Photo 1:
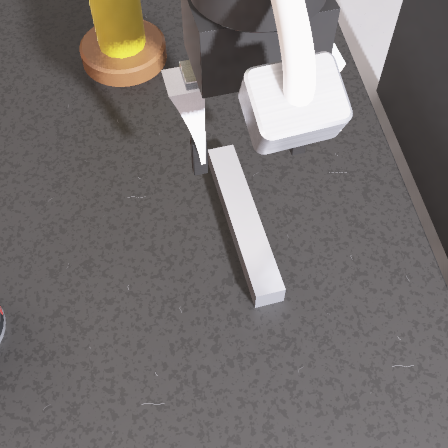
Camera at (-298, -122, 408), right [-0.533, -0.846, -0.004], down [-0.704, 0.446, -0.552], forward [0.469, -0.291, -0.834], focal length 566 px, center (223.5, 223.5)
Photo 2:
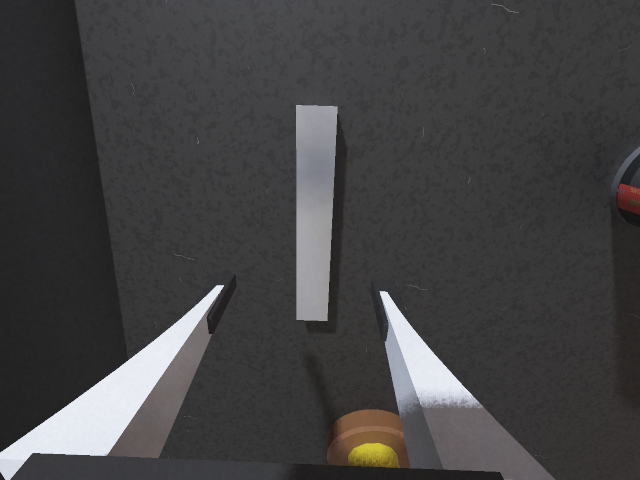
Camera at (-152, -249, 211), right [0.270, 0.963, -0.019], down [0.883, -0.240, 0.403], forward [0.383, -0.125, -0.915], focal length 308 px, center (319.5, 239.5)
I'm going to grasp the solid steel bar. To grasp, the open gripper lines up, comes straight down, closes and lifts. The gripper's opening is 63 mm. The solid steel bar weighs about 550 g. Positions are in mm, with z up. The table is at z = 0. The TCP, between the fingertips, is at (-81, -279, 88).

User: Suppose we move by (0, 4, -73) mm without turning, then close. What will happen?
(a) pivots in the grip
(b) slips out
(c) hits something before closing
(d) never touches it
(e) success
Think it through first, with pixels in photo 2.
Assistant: Open fingertips: (269, 222) and (361, 226)
Their height above the table: 15 mm
Way in: clear.
The fingers overlap it by 4 mm from their tips.
Width at the pads: 23 mm
Once gripped, the pads press on it head-on.
Weight: about 550 g
Center of mass: (314, 223), 2 mm horizontally from the middle of where it's gripped
The pads can hold that.
Answer: e

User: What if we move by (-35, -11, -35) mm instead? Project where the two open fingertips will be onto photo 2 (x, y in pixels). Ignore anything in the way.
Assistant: (210, 196) and (327, 200)

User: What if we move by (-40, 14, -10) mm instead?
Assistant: (238, 185) and (380, 191)

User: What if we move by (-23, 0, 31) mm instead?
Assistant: (188, 272) and (369, 279)

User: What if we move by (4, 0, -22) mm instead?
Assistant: (249, 264) and (366, 269)
